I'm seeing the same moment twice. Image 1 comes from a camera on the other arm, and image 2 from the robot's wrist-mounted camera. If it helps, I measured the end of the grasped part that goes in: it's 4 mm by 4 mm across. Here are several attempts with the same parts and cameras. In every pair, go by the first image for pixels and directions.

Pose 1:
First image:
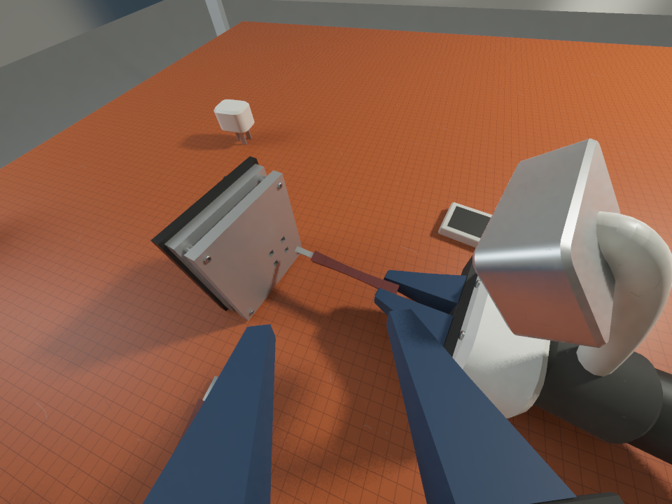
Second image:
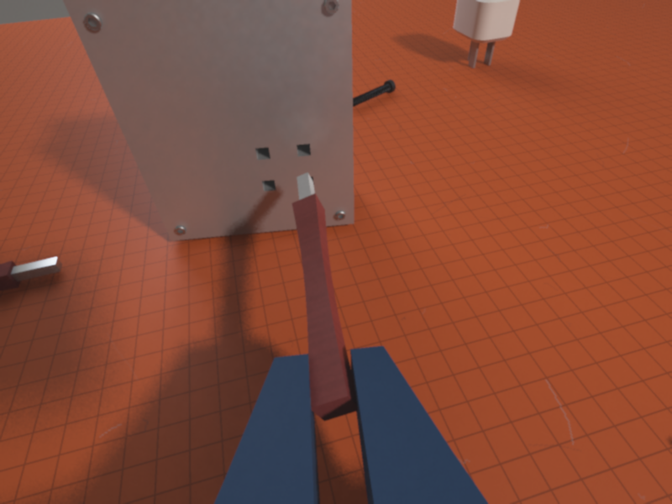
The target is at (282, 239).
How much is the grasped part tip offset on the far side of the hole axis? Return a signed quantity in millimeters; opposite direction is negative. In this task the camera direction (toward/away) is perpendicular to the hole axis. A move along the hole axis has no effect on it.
3

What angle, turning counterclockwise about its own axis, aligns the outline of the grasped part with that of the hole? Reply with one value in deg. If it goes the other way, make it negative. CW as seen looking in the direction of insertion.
-20

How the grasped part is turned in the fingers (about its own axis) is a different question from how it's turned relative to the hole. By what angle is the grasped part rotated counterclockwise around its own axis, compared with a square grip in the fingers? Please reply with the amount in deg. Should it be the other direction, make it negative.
20

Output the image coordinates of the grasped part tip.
(296, 249)

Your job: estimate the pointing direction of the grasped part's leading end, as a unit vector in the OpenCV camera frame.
[-0.88, -0.36, 0.30]

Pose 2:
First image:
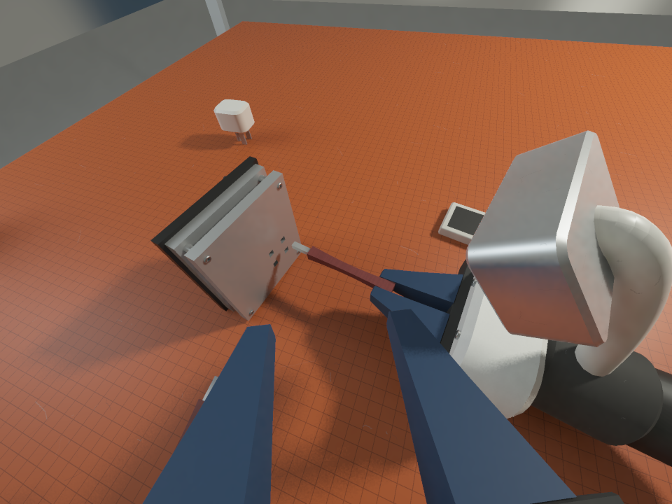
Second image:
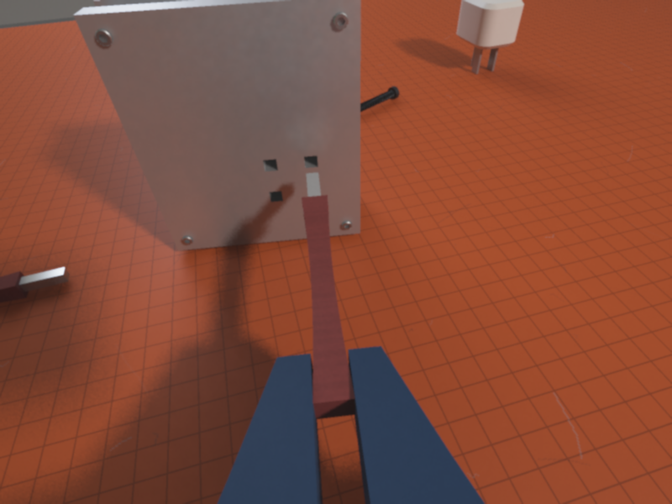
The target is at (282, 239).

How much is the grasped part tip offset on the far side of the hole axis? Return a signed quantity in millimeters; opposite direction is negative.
0

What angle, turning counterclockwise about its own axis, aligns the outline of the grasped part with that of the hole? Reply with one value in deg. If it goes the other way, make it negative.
0

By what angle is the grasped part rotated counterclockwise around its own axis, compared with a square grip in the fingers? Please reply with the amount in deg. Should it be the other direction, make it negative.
0

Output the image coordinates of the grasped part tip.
(293, 244)

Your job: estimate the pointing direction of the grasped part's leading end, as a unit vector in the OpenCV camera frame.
[-0.87, -0.38, 0.32]

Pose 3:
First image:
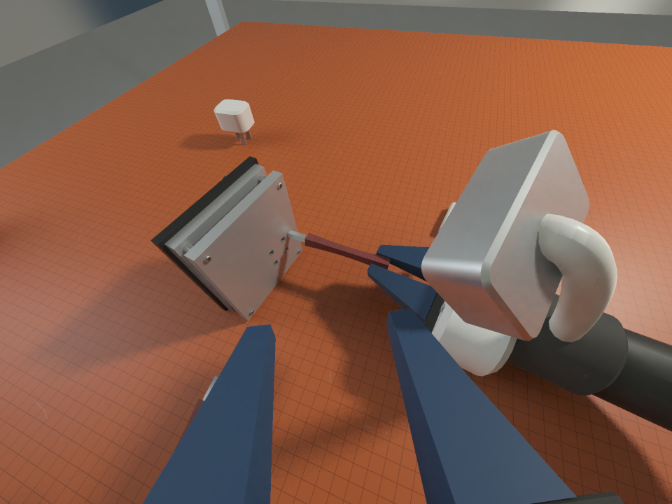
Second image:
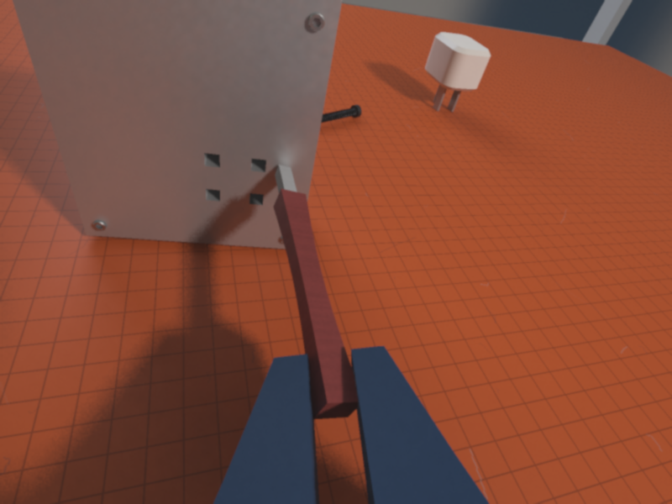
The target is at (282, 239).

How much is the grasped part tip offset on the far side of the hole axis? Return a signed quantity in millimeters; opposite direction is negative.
4

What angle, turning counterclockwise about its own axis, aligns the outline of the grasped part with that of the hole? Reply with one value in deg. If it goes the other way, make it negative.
14

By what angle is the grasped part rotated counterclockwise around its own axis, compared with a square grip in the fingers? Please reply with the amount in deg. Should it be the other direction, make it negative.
-27

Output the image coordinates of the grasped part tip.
(289, 233)

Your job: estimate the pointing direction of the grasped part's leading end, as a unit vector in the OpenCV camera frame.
[-0.93, -0.30, 0.22]
